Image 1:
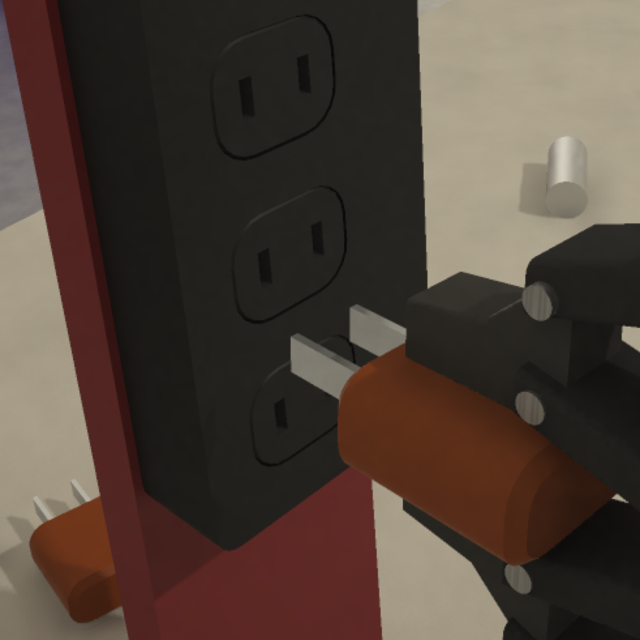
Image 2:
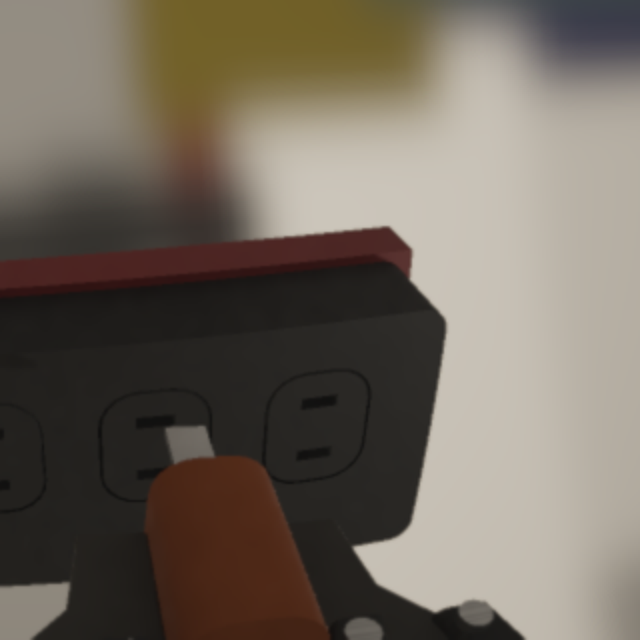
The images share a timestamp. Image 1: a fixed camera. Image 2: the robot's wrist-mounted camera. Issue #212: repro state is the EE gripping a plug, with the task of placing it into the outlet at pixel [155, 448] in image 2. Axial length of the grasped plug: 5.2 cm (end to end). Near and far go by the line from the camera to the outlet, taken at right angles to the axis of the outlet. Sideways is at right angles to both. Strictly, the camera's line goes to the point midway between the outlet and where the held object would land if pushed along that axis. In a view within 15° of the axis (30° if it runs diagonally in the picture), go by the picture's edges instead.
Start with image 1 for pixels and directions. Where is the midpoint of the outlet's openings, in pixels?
(291, 254)
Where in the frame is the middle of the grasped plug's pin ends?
(323, 336)
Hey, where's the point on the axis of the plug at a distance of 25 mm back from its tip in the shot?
(439, 399)
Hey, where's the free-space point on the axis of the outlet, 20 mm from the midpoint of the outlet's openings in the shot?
(371, 291)
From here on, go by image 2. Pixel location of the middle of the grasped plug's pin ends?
(180, 461)
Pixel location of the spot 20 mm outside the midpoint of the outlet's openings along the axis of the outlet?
(170, 514)
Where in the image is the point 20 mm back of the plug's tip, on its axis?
(201, 543)
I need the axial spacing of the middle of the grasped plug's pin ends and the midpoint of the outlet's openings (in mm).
24.1
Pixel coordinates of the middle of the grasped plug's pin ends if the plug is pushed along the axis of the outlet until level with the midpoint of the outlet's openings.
(159, 382)
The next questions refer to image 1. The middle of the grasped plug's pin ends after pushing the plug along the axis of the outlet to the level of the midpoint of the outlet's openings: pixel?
(225, 285)
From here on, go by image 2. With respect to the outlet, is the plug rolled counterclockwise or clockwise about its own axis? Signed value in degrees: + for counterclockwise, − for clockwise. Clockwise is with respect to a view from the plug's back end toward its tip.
-4.7
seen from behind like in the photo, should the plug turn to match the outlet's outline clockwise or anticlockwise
anticlockwise
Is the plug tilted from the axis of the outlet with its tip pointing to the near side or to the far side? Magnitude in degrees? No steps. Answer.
0.6° to the far side
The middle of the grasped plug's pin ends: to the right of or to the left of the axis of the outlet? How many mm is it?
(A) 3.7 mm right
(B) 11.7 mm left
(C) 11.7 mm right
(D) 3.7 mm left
A
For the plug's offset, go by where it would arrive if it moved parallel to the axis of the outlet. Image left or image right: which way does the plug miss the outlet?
Image right
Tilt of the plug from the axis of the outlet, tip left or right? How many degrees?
0.1° right
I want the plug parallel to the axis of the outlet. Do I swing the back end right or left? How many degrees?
0.1° right
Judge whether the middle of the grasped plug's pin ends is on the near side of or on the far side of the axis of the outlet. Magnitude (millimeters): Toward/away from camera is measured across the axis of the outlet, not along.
14.7 mm to the near side
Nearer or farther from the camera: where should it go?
farther
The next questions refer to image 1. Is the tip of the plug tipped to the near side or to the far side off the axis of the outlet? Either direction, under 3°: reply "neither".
neither
